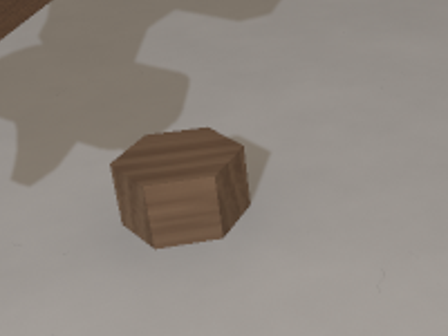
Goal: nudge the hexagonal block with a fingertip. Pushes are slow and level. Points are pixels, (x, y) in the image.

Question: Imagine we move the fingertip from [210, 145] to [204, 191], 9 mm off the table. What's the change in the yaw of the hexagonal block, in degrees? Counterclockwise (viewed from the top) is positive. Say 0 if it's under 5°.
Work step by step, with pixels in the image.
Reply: In the image, it goes mostly down.
The center of mass is at [182, 185]. Projected to the push's height, it's at [184, 194].
The push's line passes right of the center of mass.
Pushing down, right of the center of mass, turns it clockwise.
Answer: -41
